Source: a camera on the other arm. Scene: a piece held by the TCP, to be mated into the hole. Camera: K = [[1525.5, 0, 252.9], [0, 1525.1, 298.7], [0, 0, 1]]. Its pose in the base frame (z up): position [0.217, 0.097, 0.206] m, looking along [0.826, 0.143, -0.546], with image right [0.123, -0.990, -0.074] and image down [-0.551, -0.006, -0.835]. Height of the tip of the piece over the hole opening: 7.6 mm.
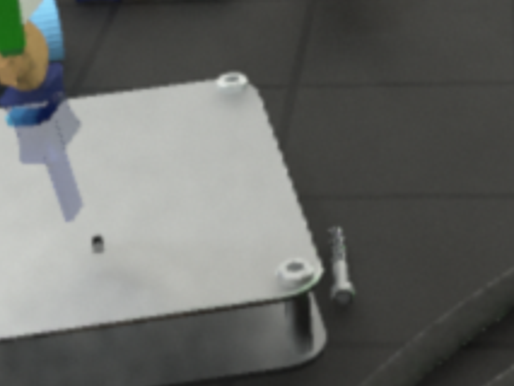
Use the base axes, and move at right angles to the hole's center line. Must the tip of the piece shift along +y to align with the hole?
No
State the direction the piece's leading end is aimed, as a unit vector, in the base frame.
[0.06, -0.13, -0.99]
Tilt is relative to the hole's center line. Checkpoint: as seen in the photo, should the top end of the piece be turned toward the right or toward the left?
right
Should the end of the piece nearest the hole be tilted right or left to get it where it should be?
left
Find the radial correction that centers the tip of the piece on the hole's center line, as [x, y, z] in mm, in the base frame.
[0.9, -3.4, 0.0]
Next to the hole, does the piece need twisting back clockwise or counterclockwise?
counterclockwise
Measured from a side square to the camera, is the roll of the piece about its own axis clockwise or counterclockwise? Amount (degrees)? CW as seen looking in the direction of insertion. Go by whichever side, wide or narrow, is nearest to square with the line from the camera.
Can't tell exactly from this view: probably between 43 degrees clockwise and 10 degrees clockwise. A closer look or another angle would help.
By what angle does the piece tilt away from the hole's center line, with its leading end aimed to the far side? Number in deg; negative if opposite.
1
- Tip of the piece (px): (74, 212)
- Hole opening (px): (97, 244)
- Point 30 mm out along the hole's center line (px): (76, 105)
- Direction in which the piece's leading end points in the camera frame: [0.21, 0.79, 0.57]
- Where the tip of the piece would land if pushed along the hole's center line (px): (79, 246)
